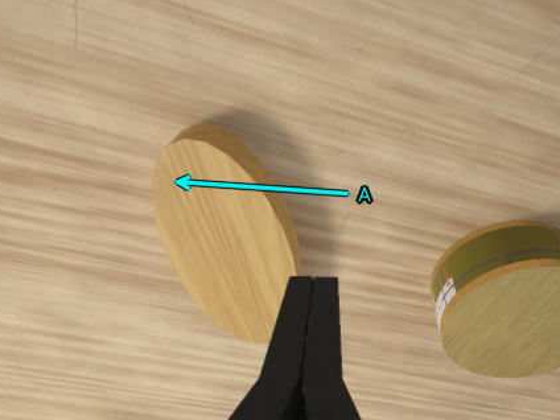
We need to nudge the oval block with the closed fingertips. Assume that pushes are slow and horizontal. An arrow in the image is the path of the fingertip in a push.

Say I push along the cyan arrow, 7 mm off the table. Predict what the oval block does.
It slides, and turns counterclockwise by about 40° (seen from above).
